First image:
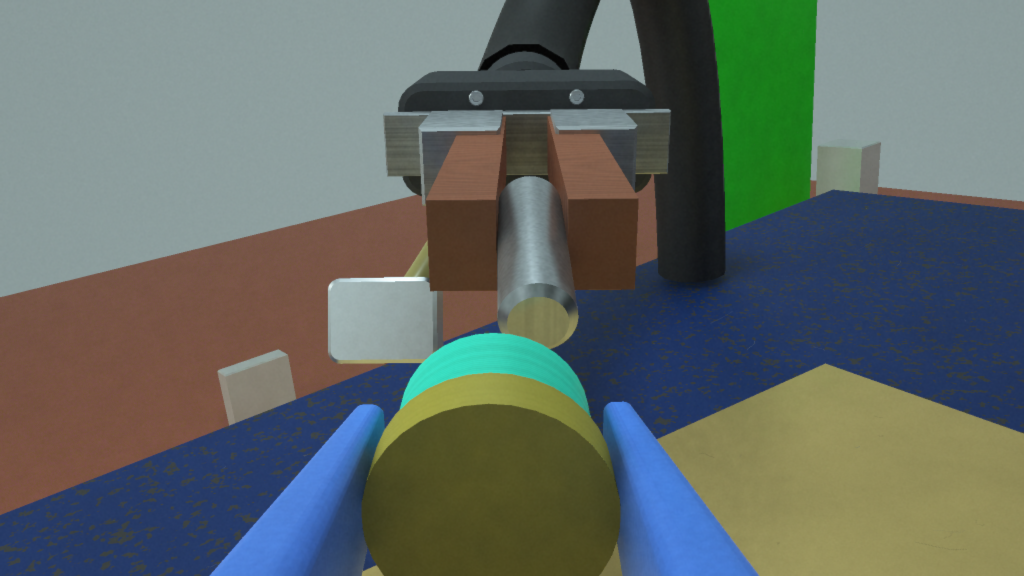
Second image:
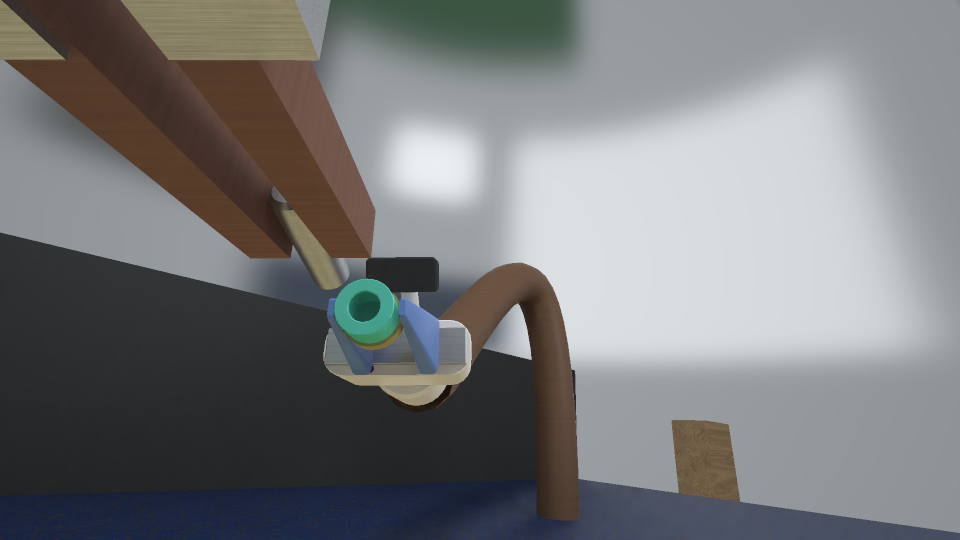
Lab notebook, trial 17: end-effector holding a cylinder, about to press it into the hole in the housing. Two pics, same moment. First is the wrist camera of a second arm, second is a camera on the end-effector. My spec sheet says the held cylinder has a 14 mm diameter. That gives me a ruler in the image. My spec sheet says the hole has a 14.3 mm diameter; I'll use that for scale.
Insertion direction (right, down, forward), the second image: [-0.02, 0.38, 0.92]

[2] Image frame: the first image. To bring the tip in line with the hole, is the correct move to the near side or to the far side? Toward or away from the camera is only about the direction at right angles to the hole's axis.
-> Far side

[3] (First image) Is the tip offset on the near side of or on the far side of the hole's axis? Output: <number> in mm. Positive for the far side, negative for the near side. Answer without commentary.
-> -4.4

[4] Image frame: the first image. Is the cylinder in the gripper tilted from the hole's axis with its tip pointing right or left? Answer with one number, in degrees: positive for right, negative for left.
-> +0.3
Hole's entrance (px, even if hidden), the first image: (494, 418)
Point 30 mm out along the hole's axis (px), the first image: (497, 336)
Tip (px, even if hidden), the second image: (332, 276)
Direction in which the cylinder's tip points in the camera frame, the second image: [-0.03, 0.56, 0.83]
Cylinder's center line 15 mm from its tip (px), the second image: (321, 254)
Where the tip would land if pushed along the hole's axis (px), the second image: (349, 296)

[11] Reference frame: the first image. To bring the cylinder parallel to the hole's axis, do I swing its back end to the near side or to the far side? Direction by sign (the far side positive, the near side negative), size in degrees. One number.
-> +11.7

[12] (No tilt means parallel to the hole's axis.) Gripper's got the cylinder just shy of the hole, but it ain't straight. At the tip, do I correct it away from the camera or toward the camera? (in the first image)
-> Toward
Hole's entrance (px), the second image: (364, 306)
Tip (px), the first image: (538, 323)
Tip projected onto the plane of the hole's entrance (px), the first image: (544, 389)
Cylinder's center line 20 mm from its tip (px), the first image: (533, 265)
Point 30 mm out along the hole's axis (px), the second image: (345, 282)
